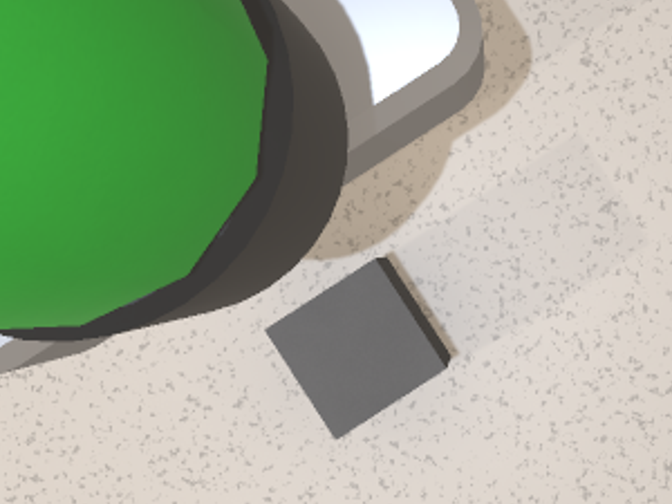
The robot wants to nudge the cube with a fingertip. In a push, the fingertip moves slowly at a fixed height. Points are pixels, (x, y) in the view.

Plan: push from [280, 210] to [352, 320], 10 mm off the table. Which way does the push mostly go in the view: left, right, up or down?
down

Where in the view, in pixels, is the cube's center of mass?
[362, 343]

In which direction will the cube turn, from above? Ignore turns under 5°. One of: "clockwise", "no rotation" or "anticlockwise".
no rotation
